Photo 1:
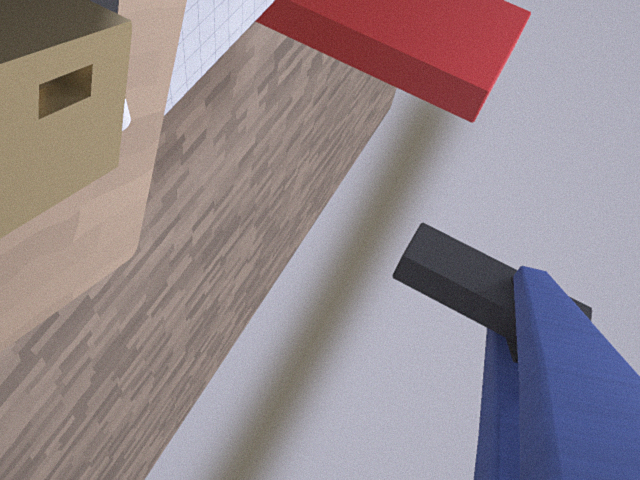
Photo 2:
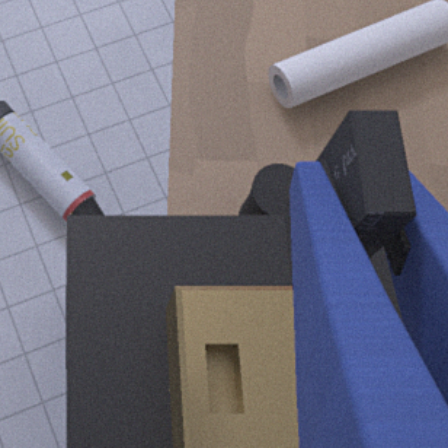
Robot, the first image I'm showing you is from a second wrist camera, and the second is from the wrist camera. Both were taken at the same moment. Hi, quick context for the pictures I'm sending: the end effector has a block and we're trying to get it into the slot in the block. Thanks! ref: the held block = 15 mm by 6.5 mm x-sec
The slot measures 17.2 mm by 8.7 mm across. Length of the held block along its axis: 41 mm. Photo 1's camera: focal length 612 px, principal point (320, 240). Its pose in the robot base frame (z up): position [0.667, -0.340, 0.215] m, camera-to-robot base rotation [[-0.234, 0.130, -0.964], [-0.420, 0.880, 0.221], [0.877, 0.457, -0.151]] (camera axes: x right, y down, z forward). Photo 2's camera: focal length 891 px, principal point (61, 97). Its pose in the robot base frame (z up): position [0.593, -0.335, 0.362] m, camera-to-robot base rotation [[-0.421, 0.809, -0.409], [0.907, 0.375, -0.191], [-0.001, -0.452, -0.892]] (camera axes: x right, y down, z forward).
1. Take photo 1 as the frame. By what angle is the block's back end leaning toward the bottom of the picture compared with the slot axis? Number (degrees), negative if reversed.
0
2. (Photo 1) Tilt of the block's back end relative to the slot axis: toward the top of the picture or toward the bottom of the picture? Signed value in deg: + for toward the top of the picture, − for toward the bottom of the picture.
0
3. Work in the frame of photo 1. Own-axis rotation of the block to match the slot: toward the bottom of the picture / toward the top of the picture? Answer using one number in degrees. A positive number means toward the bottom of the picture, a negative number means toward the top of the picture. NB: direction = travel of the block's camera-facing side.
0
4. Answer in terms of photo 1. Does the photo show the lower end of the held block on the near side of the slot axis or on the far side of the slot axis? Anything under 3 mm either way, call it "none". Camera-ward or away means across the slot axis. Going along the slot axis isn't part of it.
far side
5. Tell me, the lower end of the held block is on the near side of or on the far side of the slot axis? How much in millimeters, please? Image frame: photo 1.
6 mm to the far side
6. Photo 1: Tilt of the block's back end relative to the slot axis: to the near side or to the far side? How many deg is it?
0°
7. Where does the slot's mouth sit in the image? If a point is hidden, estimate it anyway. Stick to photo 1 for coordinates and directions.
(66, 90)
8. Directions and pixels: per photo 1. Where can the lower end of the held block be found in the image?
(406, 248)
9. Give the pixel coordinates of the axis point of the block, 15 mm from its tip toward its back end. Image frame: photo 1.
(469, 280)
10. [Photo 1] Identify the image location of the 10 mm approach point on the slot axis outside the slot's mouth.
(102, 109)
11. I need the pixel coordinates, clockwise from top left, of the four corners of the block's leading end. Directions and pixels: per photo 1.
(421, 221), (410, 242), (390, 277), (402, 254)
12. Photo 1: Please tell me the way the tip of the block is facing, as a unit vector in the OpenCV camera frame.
[-0.87, -0.46, 0.16]
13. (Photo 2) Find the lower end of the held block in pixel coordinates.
(306, 251)
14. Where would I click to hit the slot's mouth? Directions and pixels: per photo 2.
(224, 378)
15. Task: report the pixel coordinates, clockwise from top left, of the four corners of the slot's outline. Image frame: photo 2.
(204, 343), (238, 343), (244, 413), (209, 413)
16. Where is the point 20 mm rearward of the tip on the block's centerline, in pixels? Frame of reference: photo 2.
(338, 212)
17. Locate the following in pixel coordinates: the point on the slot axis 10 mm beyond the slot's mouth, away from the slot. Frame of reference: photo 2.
(231, 371)
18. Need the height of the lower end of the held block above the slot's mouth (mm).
86
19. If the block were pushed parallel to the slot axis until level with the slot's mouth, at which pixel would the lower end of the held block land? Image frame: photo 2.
(225, 350)
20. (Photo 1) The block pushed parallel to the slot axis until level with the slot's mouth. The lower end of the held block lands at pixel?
(87, 85)
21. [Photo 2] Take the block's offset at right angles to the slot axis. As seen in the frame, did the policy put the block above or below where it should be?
Above
